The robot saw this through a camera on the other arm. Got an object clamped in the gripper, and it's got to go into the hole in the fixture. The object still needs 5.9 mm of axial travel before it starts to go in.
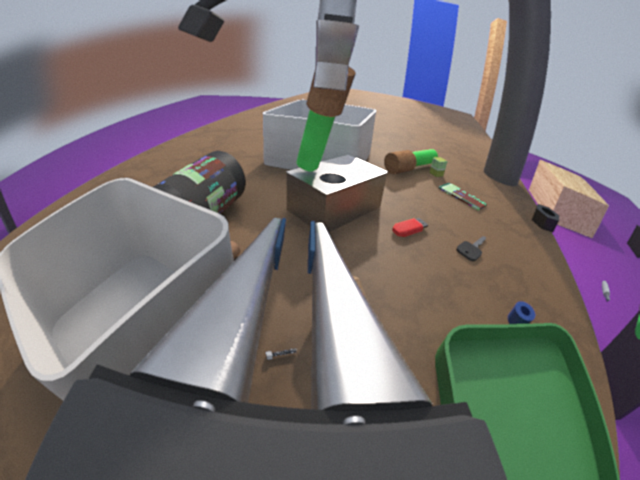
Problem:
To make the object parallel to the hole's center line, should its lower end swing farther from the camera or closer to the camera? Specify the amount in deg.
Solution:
Closer, 17°
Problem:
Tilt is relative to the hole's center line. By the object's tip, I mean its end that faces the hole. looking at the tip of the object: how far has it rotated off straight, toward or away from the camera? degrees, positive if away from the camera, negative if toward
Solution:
+17°
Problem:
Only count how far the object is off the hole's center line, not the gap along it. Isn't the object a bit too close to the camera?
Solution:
No
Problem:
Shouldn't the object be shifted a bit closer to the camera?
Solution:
Yes
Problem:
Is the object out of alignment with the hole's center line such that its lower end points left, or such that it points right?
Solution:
Left
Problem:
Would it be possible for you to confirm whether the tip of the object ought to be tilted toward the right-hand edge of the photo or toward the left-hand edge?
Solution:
It ought to be tilted toward the right-hand edge.
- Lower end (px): [307, 163]
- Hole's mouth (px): [333, 178]
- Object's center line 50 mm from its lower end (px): [320, 121]
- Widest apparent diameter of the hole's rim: 28 px
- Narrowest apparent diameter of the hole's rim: 12 px
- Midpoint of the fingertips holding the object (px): [327, 91]
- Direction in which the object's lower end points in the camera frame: [-0.24, 0.58, 0.78]
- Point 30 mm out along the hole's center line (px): [335, 148]
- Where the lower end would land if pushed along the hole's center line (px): [307, 169]
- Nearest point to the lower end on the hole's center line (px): [333, 172]
